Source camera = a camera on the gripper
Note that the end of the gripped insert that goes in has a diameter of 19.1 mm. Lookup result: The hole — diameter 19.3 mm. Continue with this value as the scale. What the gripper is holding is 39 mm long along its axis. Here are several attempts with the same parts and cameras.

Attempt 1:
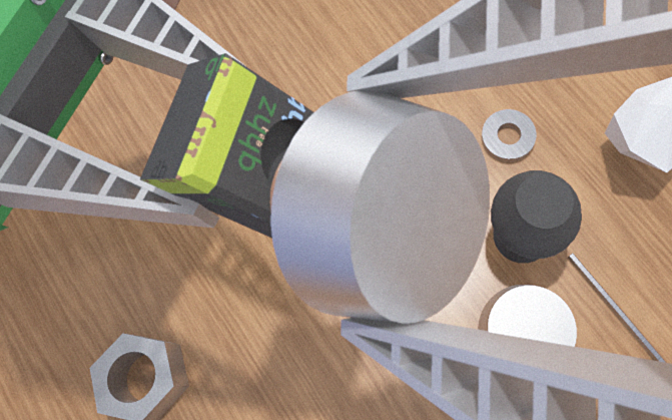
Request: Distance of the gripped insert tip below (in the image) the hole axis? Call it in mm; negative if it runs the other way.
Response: 8.0
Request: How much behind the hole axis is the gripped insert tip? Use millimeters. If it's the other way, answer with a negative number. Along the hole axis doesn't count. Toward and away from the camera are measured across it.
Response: -6.6
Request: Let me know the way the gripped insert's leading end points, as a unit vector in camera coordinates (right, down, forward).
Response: [-0.72, -0.14, 0.68]

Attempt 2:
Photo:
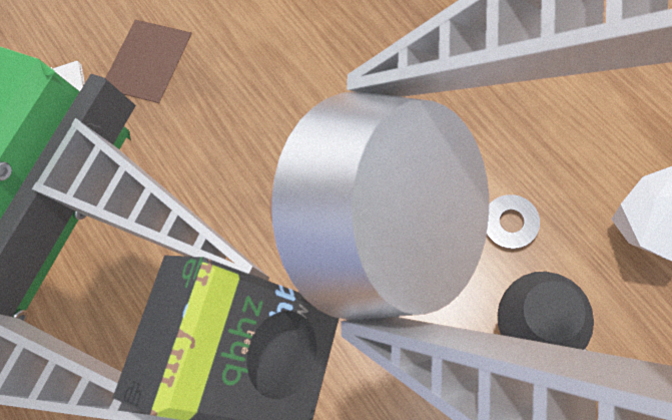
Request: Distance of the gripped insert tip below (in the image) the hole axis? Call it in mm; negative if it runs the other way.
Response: -33.8
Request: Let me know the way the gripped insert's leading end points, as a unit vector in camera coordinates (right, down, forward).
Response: [-0.73, -0.01, 0.68]

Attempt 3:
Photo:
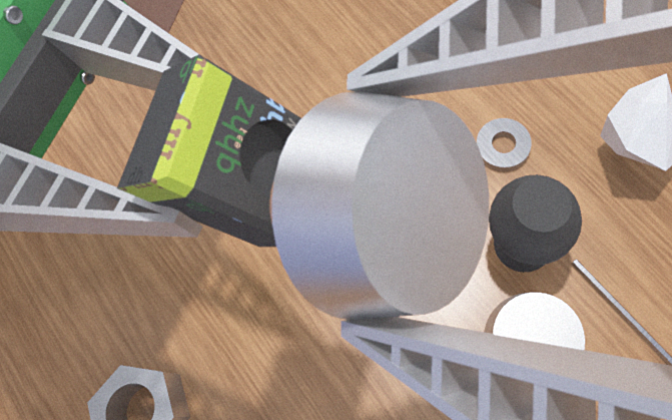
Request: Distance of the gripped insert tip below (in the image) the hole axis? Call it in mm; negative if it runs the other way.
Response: 11.3
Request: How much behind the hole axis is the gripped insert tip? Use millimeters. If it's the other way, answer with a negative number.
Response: -2.3
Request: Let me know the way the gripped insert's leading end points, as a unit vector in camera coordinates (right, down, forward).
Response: [-0.73, -0.01, 0.68]
